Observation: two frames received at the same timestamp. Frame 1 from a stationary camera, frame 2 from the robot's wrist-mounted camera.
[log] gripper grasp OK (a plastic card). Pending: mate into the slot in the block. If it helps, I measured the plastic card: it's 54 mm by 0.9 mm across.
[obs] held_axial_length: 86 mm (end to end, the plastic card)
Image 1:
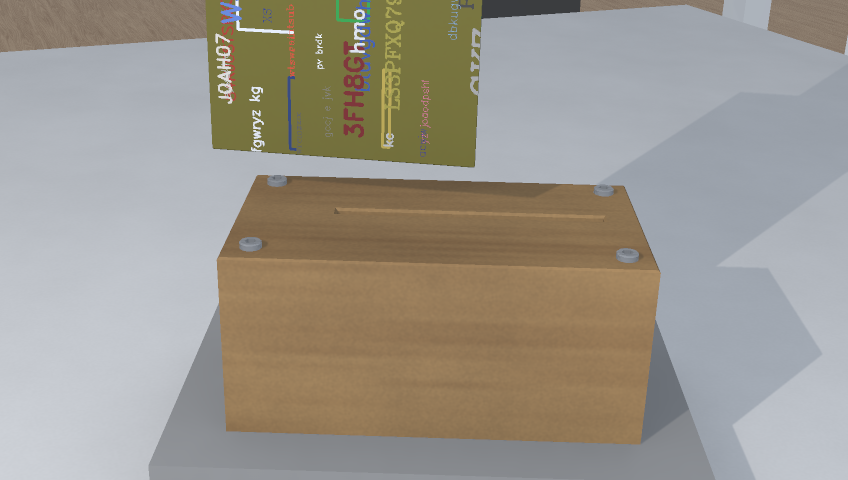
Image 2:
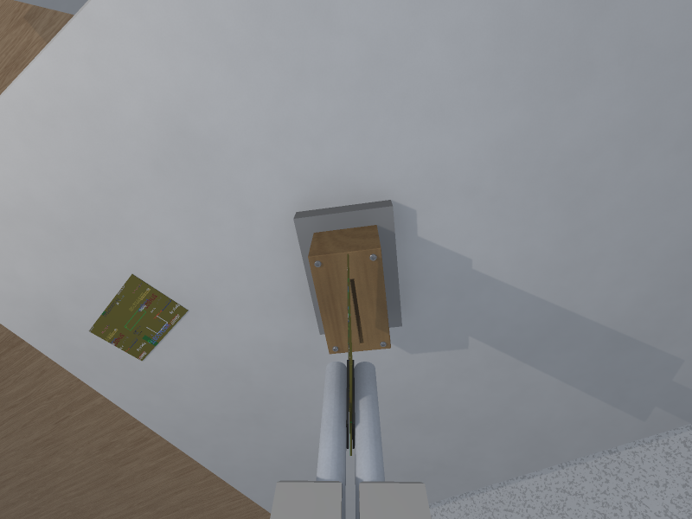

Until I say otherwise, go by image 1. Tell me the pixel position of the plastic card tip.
(341, 157)
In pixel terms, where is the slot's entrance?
(470, 214)
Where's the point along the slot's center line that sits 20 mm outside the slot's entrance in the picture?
(474, 122)
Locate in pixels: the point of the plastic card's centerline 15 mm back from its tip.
(341, 84)
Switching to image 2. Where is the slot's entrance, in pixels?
(357, 313)
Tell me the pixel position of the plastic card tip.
(348, 292)
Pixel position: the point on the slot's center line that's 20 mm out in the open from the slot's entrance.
(357, 332)
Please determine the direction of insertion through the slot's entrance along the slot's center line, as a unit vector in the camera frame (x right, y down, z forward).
[0.01, -0.47, 0.88]
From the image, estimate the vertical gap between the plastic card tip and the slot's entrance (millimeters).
13
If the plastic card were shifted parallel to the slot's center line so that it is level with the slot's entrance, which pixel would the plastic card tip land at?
(348, 281)
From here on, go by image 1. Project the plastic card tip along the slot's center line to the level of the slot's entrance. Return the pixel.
(342, 215)
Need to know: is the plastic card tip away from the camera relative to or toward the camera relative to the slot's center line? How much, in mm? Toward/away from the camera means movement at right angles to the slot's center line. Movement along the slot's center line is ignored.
2 mm toward
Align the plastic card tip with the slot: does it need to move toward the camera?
No
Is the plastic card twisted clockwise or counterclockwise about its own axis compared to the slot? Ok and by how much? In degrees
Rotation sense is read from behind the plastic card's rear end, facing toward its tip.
8 degrees clockwise
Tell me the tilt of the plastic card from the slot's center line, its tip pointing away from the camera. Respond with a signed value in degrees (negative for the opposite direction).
-1
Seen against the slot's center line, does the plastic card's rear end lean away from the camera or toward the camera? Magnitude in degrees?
1 degree away
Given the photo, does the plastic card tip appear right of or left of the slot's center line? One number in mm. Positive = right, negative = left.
-27
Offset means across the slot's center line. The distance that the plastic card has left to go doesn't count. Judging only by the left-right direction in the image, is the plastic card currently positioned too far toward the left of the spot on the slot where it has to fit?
Yes
